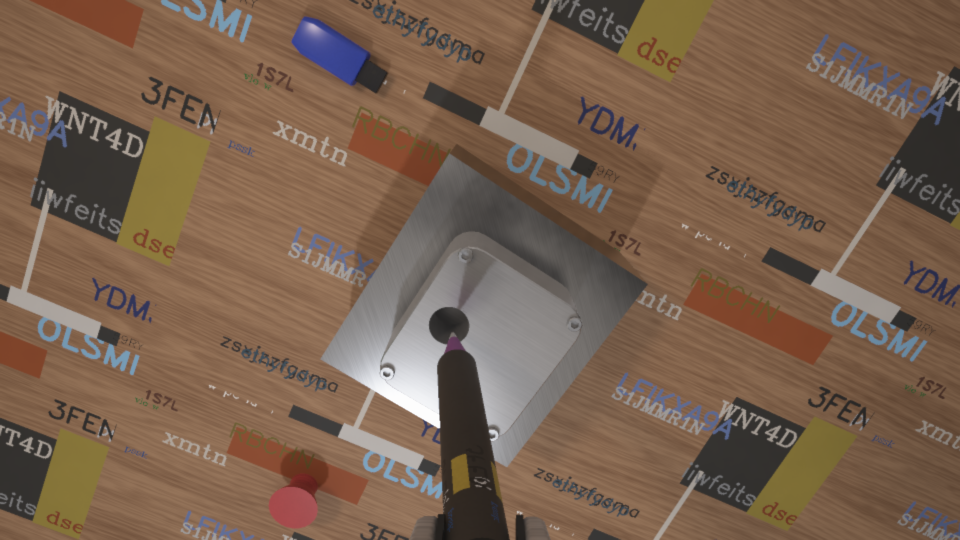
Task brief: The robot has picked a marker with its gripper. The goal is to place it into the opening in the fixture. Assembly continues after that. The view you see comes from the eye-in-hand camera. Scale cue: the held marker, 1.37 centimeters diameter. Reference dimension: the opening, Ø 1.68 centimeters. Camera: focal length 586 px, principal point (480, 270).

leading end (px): (452, 333)
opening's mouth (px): (449, 325)
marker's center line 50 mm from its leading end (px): (459, 394)
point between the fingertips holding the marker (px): (480, 528)
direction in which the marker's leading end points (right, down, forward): [-0.09, -0.28, 0.96]
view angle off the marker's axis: 22.5°
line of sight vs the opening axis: 21.8°
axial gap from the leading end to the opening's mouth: 9.0 mm
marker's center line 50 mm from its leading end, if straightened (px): (443, 394)
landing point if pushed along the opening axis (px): (454, 325)
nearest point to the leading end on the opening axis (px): (447, 334)
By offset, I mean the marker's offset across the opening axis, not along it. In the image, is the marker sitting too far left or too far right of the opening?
Right
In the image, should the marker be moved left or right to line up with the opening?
Left
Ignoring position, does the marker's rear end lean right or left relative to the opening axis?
right
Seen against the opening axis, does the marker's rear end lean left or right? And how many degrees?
right, 5.9°
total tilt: 5.9°
